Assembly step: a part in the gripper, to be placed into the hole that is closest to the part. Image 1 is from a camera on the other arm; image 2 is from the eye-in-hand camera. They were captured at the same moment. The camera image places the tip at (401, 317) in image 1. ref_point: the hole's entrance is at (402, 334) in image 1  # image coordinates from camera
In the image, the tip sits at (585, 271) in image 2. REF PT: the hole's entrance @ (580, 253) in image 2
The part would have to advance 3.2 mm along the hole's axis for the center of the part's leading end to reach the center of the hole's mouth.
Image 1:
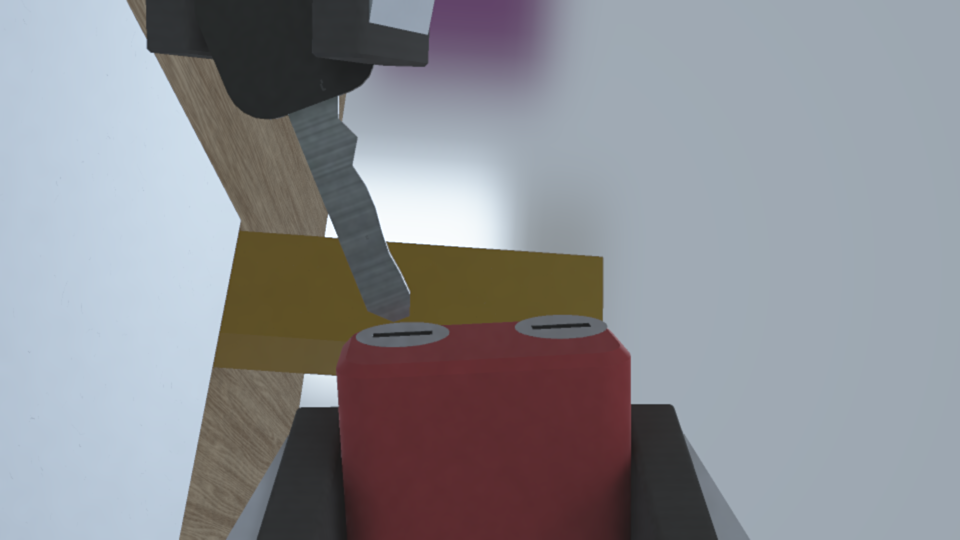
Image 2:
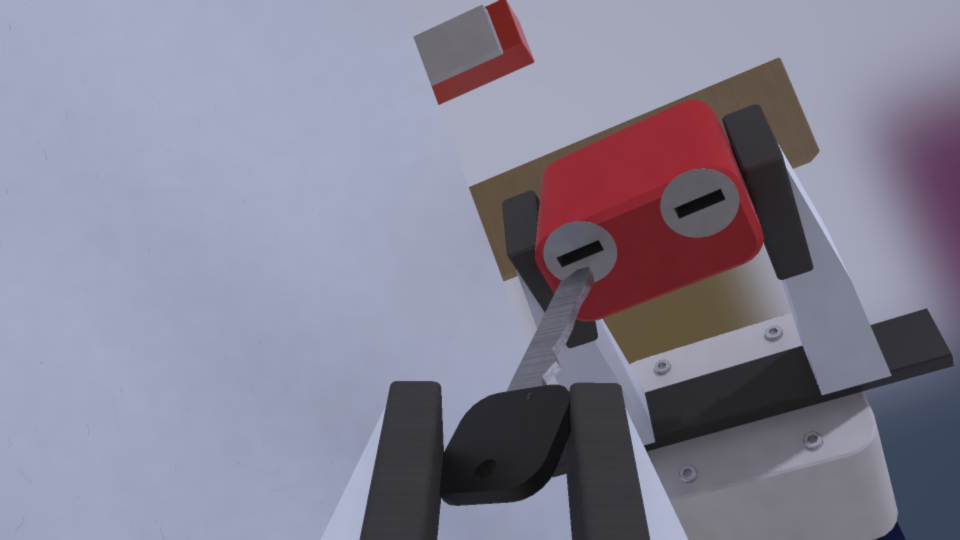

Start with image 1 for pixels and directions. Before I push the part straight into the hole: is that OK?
No. Swing the part's back end 18 degrees right, pivoting on its tip. Shift the part 2.4 mm away from the camera. Then slide it straight in.

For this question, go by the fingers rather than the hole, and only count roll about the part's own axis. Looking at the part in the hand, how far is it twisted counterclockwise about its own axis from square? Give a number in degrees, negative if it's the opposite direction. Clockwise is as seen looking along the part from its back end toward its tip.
32
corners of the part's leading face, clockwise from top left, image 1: (393, 319), (409, 313), (409, 316), (393, 322)
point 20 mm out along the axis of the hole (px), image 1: (396, 206)
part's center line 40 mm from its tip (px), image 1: (299, 63)
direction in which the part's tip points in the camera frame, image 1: [0.35, 0.92, 0.19]
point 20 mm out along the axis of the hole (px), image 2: (579, 310)
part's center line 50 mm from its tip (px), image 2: (493, 468)
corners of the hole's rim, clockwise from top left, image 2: (556, 257), (598, 239), (604, 249), (561, 267)
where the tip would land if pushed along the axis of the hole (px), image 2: (585, 263)
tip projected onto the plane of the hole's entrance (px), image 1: (402, 338)
